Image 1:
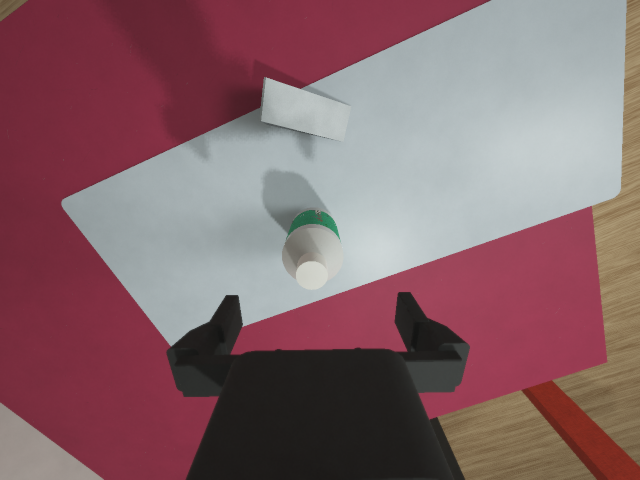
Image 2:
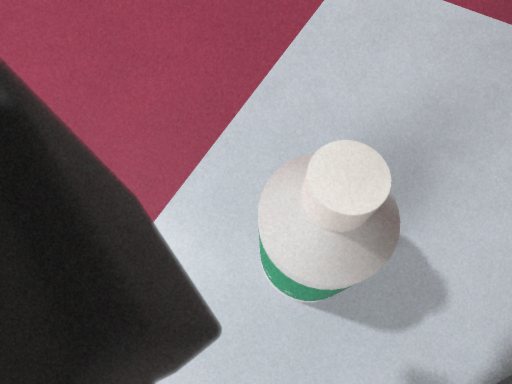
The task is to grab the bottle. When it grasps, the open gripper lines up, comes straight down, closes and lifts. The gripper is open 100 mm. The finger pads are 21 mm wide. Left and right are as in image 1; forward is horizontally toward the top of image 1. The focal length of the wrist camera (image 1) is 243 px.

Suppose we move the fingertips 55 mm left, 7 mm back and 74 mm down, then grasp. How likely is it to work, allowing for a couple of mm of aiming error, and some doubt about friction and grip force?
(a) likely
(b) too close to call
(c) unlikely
c

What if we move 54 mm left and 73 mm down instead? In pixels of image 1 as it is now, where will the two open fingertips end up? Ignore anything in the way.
(205, 262) and (313, 260)

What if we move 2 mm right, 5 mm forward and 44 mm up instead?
(216, 360) and (429, 356)

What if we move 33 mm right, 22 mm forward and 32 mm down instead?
(295, 258) and (430, 256)

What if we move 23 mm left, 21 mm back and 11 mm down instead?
(216, 326) and (356, 324)

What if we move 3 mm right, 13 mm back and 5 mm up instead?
(245, 332) and (400, 329)

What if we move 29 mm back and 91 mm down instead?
(270, 279) and (366, 278)

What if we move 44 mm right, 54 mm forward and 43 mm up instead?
(303, 263) and (551, 259)

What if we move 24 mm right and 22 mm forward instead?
(275, 280) and (437, 277)
